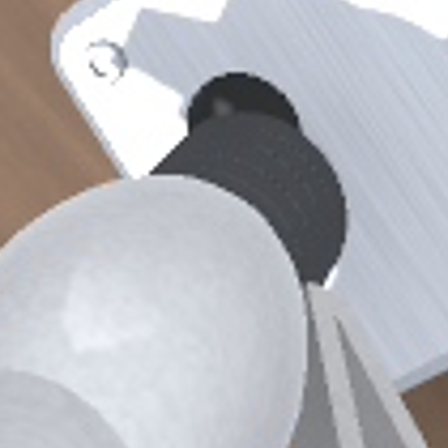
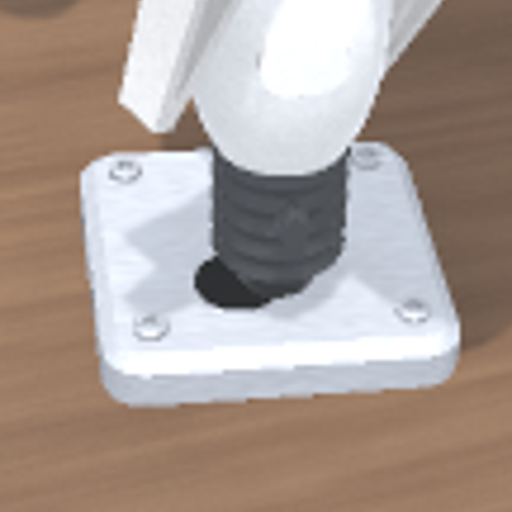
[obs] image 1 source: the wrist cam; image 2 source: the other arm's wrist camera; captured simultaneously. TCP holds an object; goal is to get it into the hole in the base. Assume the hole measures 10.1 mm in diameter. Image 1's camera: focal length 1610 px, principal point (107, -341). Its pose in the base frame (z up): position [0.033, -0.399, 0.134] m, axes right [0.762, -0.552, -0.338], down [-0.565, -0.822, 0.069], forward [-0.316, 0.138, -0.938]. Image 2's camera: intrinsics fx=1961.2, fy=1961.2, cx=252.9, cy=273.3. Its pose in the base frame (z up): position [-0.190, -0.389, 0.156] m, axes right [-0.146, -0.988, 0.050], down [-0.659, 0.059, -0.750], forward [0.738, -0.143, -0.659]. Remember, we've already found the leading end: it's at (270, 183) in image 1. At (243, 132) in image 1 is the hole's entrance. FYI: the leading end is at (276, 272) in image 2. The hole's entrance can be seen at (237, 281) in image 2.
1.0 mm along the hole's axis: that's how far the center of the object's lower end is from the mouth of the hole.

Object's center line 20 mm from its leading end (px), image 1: (195, 281)
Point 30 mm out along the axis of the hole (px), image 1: (125, 289)
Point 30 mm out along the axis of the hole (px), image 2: (250, 68)
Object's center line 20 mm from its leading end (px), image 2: (281, 135)
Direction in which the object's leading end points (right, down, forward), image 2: [-0.02, 0.74, 0.67]
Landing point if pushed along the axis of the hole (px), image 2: (276, 279)
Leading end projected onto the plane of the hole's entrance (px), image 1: (273, 179)

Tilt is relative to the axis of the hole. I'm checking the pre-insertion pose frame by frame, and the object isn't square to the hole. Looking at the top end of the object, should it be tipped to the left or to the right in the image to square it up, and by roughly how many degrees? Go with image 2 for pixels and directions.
To the right, about 2°

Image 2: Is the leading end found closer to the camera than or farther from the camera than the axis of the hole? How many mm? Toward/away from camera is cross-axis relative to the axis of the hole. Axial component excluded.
0.9 mm farther
